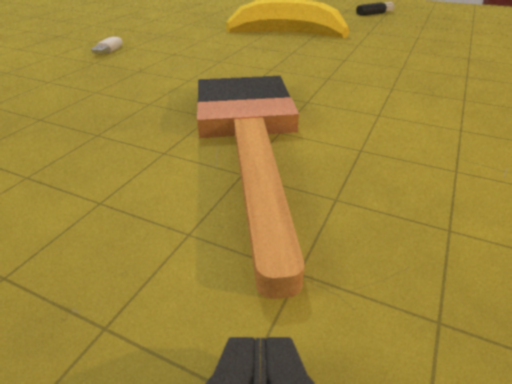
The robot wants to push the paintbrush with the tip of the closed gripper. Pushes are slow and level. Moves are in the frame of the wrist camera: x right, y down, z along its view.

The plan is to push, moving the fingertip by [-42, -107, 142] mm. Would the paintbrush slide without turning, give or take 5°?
No.

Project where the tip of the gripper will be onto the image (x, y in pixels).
[195, 109]

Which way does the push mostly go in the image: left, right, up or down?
up
